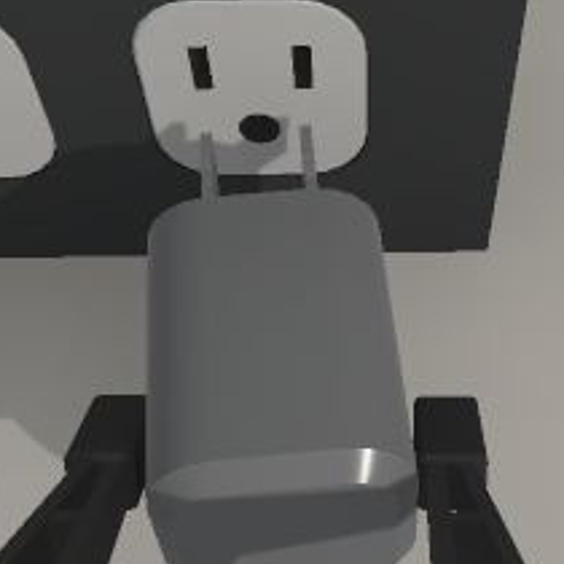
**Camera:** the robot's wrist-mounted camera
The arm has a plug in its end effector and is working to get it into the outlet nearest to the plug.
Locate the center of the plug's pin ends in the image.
x=261, y=175

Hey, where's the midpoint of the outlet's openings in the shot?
x=255, y=97

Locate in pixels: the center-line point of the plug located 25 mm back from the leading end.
x=272, y=318

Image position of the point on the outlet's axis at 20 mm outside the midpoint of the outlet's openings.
x=250, y=223

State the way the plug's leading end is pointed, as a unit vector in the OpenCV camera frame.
[-0.11, -0.83, 0.55]

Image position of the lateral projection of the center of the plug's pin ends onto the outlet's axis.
x=254, y=129

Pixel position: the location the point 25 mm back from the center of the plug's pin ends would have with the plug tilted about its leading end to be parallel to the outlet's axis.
x=255, y=335

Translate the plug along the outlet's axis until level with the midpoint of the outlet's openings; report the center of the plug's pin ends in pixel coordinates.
x=262, y=143

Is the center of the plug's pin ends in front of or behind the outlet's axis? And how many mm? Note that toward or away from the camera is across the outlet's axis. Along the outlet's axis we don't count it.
8.8 mm behind

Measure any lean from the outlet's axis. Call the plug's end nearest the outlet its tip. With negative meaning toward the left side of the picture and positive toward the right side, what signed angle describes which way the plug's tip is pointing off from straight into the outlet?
-4°

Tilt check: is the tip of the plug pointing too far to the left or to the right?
left

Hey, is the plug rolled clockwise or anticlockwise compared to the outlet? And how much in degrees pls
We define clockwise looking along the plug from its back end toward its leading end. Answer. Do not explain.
0°

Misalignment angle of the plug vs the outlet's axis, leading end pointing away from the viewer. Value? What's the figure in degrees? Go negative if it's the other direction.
8

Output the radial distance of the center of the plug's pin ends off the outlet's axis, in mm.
8.9
